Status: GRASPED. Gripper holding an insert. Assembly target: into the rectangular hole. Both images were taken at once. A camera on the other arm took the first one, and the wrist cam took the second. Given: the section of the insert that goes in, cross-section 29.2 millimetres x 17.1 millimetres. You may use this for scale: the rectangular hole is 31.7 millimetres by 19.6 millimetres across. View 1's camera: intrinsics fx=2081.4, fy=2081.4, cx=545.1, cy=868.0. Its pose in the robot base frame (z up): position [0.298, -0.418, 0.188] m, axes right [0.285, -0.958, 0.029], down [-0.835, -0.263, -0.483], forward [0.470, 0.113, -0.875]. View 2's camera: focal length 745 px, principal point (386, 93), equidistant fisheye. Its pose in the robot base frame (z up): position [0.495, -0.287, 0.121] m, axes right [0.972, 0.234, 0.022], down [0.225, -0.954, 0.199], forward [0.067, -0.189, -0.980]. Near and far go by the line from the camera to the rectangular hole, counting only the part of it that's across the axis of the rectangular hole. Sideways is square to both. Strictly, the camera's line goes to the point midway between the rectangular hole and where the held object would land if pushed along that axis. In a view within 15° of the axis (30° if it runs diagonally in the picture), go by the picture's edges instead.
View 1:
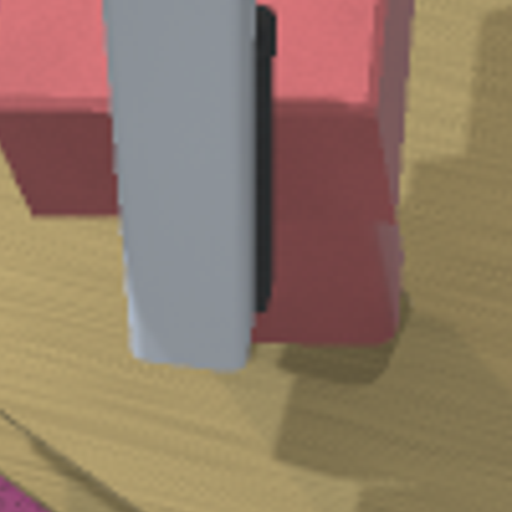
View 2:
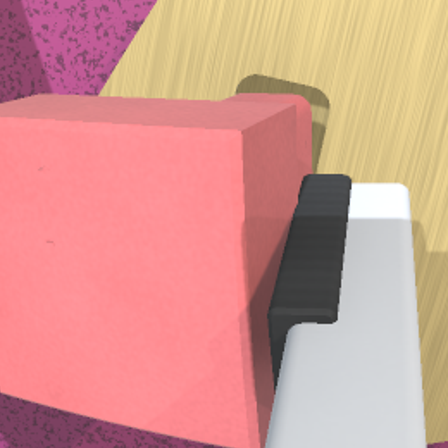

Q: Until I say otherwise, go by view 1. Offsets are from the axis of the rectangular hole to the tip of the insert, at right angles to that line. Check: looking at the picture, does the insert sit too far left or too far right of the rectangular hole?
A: Too far right

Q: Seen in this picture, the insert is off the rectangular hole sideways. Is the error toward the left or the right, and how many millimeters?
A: Toward the right, 1.2 mm

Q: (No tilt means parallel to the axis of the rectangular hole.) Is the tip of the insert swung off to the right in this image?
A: Yes.

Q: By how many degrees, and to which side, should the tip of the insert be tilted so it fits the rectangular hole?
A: 5.5° to the left

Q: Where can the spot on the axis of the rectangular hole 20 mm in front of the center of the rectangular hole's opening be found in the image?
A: (275, 202)

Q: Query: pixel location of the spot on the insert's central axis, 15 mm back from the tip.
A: (276, 228)

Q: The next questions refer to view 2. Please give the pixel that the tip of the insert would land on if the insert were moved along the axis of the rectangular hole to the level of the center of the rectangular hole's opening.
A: (275, 159)

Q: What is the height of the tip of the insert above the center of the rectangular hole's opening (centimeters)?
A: 0.34 cm

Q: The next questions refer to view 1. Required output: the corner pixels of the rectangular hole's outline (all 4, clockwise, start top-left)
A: (205, 237), (421, 290), (375, 394), (152, 338)

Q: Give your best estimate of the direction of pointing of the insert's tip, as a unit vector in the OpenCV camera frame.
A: [0.04, 0.29, 0.96]

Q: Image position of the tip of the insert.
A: (294, 292)

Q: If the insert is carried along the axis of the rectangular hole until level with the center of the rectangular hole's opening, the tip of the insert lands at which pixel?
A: (296, 310)

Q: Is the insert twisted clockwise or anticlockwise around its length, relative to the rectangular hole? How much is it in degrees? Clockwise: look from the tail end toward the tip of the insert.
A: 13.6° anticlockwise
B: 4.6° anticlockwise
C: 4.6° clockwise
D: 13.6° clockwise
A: A

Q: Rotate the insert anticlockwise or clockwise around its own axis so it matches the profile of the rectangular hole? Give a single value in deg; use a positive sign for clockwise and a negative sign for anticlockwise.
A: 13.6

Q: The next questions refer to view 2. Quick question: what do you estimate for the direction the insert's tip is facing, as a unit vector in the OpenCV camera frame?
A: [0.19, -0.14, 0.97]

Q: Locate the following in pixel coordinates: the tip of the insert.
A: (273, 164)

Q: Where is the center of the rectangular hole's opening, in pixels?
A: (271, 154)

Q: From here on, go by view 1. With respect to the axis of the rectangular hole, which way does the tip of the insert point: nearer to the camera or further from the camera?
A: Further

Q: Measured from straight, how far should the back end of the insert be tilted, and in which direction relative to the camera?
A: 11.6°, away from the camera

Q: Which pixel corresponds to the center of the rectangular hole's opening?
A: (288, 314)

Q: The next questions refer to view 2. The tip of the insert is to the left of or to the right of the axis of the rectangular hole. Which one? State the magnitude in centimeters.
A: Right, 0.12 cm

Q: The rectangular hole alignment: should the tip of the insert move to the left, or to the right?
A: Left
